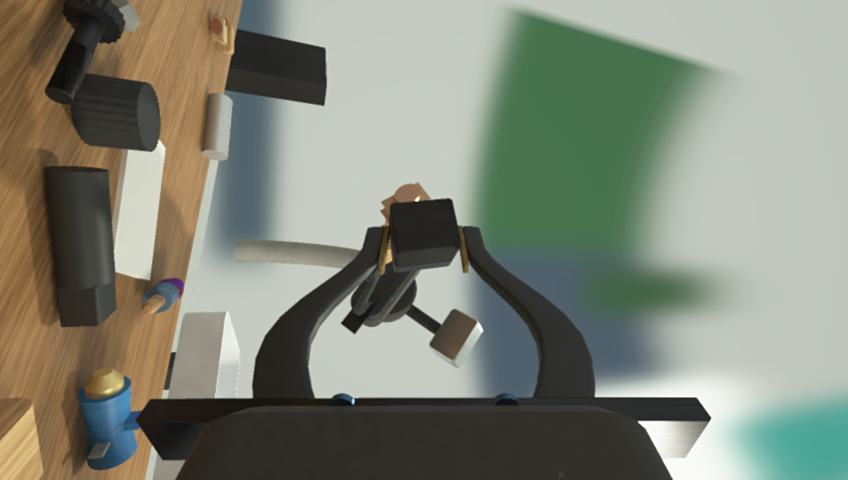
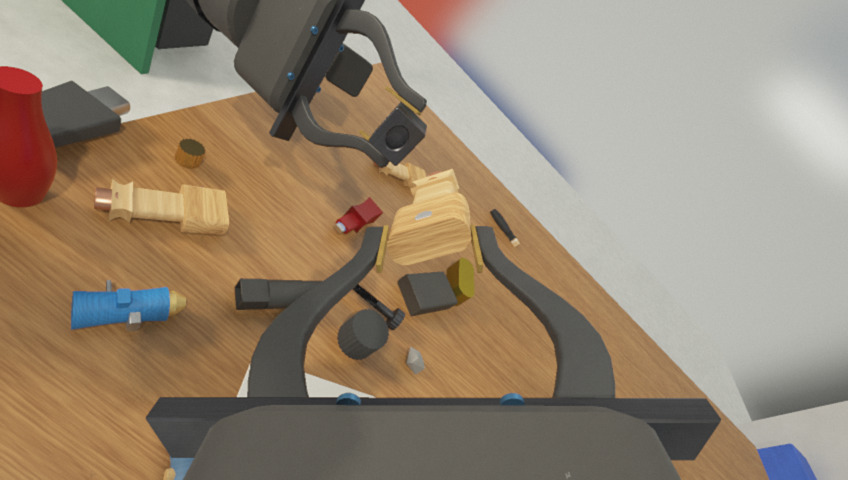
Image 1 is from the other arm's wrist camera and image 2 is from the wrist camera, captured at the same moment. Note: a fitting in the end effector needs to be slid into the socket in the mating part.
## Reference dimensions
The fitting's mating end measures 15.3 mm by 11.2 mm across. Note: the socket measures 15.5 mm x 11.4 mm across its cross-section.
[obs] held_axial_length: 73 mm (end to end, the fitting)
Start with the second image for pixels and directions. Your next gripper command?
Twist the fitting 26 degrees anticlockwise, as seen from its tail end. Shift the fitting 28.4 mm to the left and 17.0 mm toward the viewer. Then push it straight in.

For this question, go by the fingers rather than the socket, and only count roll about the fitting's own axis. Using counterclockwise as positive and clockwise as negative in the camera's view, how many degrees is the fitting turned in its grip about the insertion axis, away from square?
+19°

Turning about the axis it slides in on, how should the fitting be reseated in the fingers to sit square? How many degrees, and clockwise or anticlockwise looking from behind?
19 degrees clockwise
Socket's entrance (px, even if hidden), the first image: (418, 246)
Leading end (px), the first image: (407, 193)
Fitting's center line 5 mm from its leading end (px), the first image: (406, 197)
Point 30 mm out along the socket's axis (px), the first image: (412, 266)
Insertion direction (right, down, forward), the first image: [0.12, -0.37, -0.92]
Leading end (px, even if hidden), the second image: (436, 180)
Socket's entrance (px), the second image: (396, 138)
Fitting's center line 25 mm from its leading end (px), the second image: (434, 197)
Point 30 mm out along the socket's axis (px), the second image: (389, 152)
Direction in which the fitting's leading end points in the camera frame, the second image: [0.08, -0.50, 0.86]
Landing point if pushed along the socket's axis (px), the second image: (436, 176)
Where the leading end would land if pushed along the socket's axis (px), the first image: (408, 186)

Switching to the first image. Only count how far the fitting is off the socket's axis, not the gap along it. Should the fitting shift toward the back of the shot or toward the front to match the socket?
Toward the front

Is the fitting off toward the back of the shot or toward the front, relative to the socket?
Toward the back
